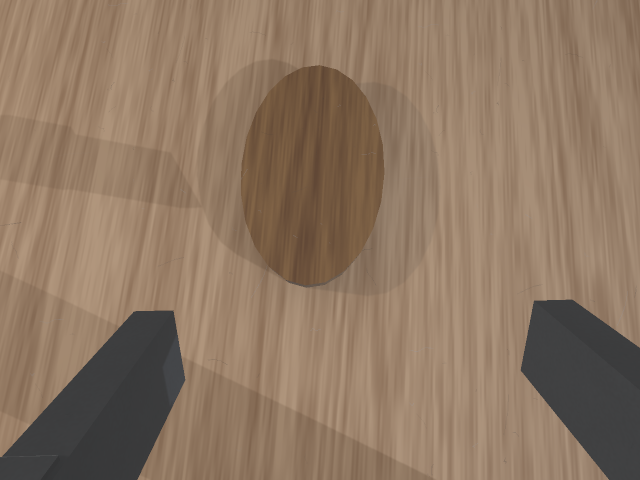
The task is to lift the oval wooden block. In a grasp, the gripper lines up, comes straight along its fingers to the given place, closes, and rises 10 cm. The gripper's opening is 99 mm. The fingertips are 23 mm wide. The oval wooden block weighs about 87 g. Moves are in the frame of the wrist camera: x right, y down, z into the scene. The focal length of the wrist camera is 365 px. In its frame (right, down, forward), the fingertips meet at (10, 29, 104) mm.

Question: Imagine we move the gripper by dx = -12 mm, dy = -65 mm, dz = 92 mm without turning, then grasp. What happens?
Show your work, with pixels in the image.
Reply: Open fingertips: (223, 173) and (407, 169)
Their height above the table: 17 mm
Way in: clear.
The fingers overlap it by 10 mm from their tips.
Width at the pads: 75 mm
Once gripped, the pads press on it head-on.
Weight: about 87 g
Center of mass: (313, 175)
The pads can hold that.
Answer: It's held firmly, and lifts cleanly.

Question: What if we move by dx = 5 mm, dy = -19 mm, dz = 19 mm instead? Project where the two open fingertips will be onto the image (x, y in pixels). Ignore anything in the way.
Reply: (215, 271) and (509, 264)

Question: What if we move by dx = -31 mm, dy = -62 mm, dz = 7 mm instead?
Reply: (86, 134) and (411, 127)

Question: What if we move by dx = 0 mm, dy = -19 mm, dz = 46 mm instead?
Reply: (222, 267) and (463, 261)

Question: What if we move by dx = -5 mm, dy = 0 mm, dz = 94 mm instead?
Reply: (238, 295) and (420, 290)

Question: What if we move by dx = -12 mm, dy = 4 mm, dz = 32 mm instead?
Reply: (180, 332) and (446, 324)

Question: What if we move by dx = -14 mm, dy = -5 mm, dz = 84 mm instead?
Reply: (215, 289) and (407, 284)

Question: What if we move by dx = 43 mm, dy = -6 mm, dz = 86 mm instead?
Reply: (325, 285) and (515, 280)
